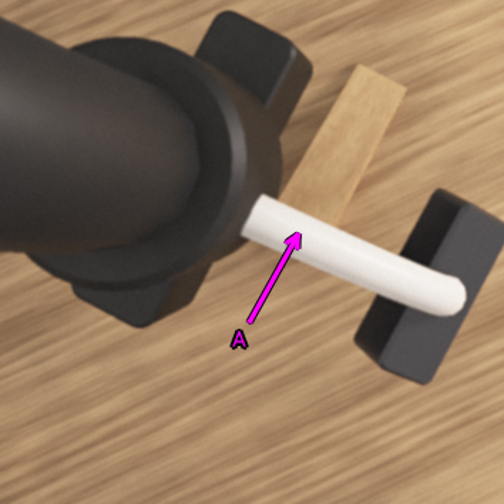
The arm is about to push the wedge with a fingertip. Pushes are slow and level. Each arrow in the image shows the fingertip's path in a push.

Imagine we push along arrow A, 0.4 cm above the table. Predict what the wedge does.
It slides along with almost no turn.
